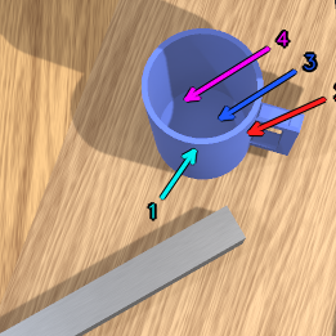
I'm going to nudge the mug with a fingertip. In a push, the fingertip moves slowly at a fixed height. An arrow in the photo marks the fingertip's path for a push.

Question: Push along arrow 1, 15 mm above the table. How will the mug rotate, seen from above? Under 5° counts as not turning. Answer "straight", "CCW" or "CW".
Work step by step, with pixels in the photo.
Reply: The push goes from (162, 197) to (194, 151).
In the photo, it goes mostly up.
The center of mass is at (211, 117). Projected to the push's height, it's at (211, 127).
The push's line passes through the center of mass.
Pushing up, through the center of mass, slides it with almost no turn.
Answer: straight
